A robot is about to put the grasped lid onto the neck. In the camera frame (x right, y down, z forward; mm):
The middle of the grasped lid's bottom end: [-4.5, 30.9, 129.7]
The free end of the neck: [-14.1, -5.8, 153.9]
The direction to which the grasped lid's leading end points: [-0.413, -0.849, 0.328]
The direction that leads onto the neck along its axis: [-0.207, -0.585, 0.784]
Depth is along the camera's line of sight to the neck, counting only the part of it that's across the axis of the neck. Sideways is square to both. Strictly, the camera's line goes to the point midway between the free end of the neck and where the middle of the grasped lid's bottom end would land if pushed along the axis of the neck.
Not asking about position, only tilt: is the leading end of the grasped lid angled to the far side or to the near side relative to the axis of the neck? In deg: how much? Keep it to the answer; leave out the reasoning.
31.4° to the near side
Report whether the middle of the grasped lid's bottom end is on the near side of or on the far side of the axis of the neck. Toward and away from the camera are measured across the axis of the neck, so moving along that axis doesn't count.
far side
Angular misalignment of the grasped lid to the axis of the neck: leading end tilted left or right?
left
